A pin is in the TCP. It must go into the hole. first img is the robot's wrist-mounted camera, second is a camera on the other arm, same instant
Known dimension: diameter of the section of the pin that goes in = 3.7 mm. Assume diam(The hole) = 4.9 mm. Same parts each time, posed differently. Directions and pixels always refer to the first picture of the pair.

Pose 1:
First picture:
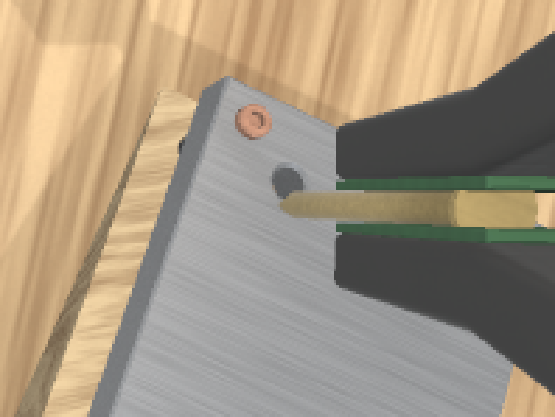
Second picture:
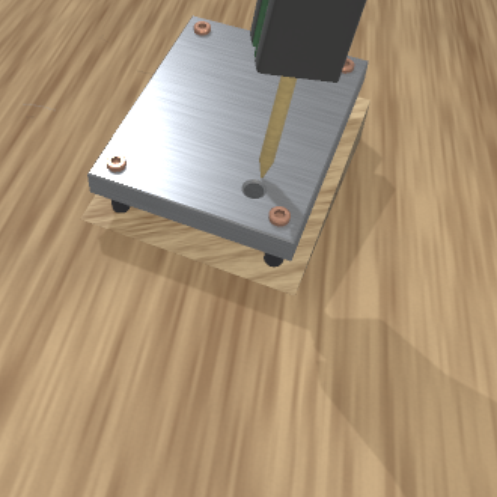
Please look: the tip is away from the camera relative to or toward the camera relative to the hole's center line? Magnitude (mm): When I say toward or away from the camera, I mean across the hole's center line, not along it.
3 mm toward
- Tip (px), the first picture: [280, 204]
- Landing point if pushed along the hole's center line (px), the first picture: [279, 205]

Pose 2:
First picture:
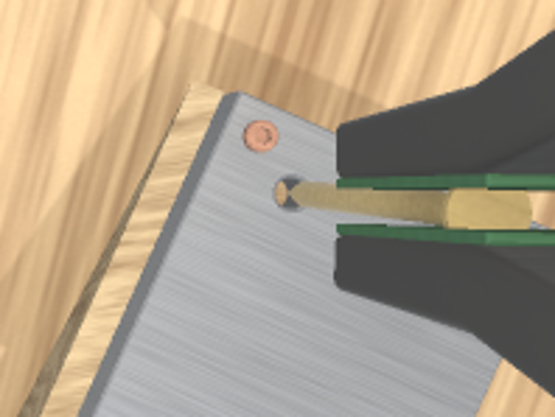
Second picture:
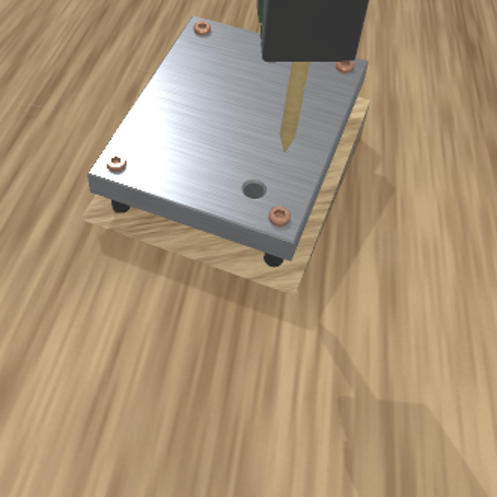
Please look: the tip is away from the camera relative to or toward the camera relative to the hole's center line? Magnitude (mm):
6 mm toward
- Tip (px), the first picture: [290, 192]
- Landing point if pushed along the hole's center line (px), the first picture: [252, 192]

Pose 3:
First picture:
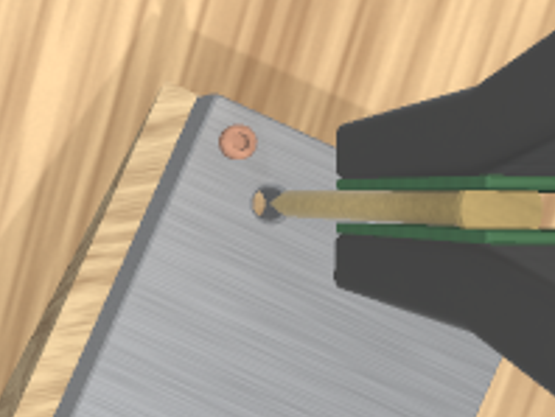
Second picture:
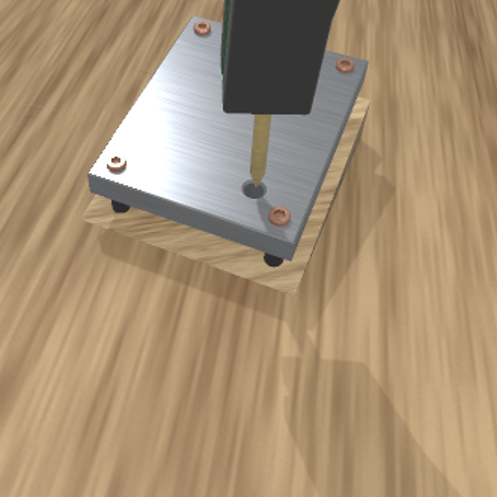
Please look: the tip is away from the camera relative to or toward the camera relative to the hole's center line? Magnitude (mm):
0 mm
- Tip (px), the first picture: [272, 203]
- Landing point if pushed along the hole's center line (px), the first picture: [268, 203]

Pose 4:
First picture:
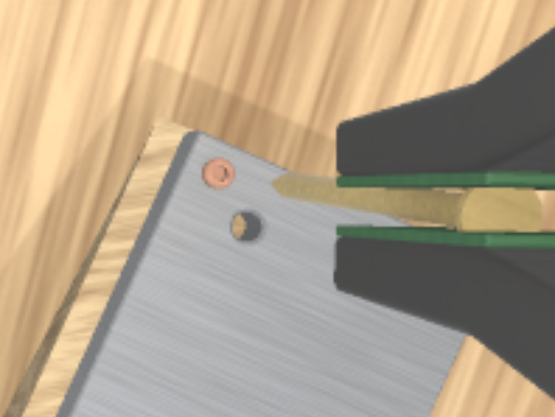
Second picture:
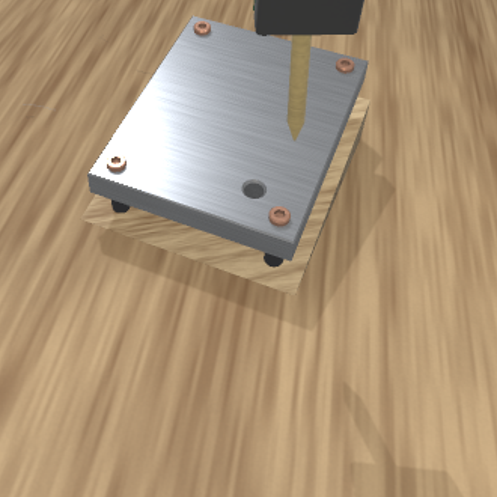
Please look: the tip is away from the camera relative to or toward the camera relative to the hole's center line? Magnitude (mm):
7 mm toward
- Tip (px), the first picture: [271, 183]
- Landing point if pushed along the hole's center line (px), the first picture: [208, 184]
